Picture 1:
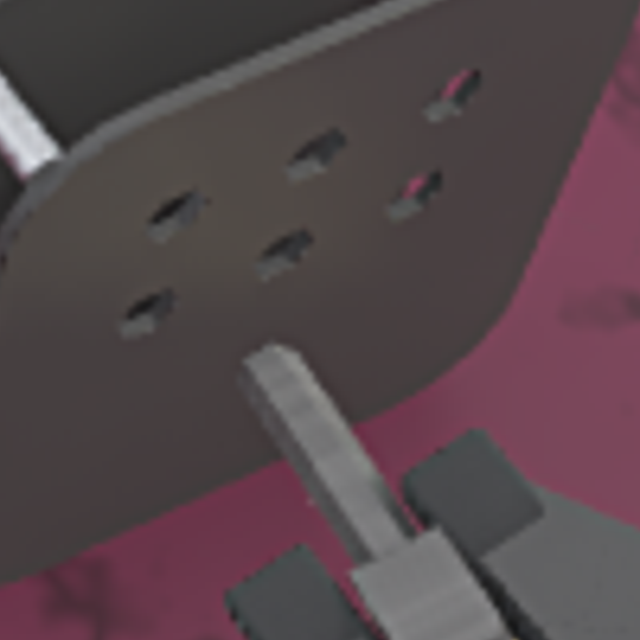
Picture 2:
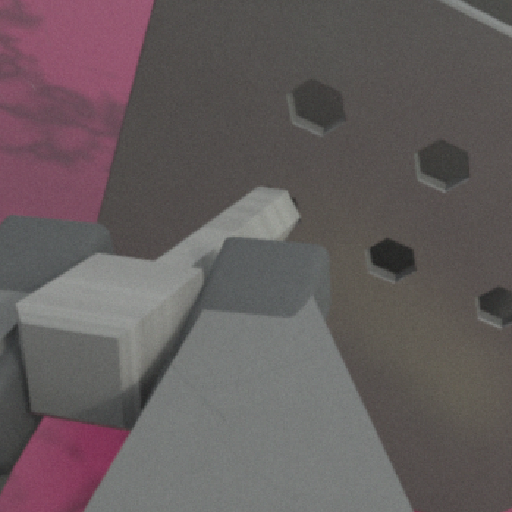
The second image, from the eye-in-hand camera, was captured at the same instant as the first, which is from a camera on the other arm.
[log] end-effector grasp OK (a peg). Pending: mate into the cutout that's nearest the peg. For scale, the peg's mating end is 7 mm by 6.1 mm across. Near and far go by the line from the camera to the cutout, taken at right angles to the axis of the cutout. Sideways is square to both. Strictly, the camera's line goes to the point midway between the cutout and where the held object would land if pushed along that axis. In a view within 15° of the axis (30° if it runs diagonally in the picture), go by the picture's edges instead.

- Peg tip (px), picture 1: [265, 365]
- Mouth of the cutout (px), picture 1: [175, 216]
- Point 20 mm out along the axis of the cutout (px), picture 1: [286, 353]
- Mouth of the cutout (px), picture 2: [316, 108]
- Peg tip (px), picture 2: [273, 211]
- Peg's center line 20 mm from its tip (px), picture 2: [204, 268]
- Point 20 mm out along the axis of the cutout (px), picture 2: [282, 187]
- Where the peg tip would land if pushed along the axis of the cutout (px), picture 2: [304, 139]
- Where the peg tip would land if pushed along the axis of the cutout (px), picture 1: [168, 244]
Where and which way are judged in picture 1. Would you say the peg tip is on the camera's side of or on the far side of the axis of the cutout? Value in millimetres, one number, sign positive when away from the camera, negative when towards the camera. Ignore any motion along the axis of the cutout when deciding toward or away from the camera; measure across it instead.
4.7
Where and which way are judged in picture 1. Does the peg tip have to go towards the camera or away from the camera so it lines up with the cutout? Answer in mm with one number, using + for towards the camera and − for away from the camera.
4.7
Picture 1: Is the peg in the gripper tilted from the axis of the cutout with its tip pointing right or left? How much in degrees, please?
4.0° right
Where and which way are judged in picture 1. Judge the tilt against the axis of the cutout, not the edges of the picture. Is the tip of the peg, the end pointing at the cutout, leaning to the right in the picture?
Yes
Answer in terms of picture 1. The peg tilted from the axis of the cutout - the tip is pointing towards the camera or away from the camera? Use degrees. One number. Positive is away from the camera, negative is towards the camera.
16.7
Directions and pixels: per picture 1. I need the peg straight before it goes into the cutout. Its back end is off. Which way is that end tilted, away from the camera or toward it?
Toward the camera.
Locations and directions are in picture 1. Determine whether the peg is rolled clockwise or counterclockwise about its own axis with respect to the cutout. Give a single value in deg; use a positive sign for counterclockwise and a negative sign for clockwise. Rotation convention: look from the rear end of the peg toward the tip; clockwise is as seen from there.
22.2
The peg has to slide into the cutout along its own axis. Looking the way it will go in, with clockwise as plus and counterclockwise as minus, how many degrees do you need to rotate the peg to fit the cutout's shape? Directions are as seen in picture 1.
+22.2°
